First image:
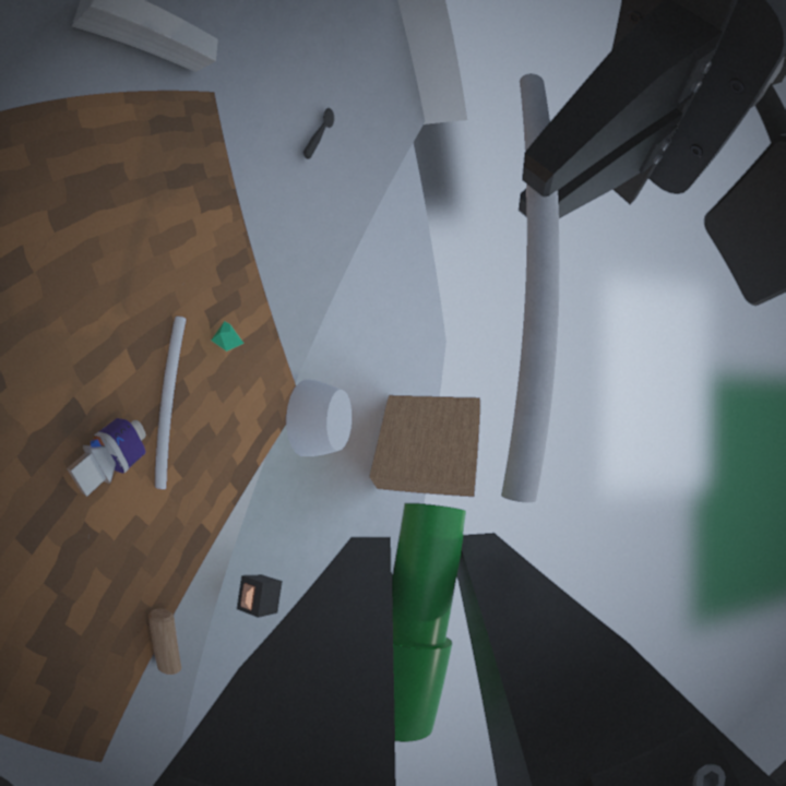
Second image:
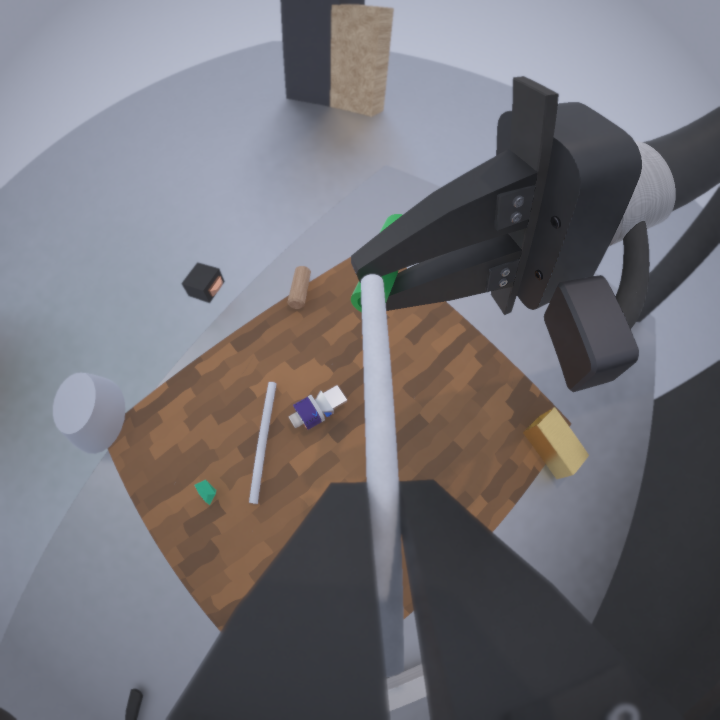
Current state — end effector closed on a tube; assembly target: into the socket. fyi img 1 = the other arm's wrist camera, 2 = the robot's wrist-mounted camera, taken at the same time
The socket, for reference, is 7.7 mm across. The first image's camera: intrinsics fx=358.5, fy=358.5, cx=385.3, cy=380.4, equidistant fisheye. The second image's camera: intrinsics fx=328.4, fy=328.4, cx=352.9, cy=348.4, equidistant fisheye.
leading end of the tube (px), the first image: [518, 497]
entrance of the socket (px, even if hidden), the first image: [435, 507]
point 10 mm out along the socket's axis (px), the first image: [441, 461]
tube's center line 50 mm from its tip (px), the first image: [542, 258]
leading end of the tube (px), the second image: [372, 282]
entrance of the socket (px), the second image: [366, 304]
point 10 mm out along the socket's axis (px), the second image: [357, 324]
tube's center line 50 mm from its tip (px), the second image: [380, 428]
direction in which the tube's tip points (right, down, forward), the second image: [-0.01, -0.83, 0.55]
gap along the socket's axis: 3.3 mm
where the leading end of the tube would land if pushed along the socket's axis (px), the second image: [375, 275]
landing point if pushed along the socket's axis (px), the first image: [517, 513]
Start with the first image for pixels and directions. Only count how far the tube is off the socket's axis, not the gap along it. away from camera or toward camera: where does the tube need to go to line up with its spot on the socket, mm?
away from camera, 2.0 mm
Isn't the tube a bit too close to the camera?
Yes
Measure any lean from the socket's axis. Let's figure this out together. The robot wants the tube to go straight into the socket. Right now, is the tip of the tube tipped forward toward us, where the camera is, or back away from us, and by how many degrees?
Back away from us, 21 degrees.
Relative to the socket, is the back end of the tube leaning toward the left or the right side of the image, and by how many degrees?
Toward the right side, 4 degrees
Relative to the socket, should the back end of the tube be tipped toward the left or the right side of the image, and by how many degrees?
Toward the left side, 4 degrees
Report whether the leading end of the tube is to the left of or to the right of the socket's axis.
right
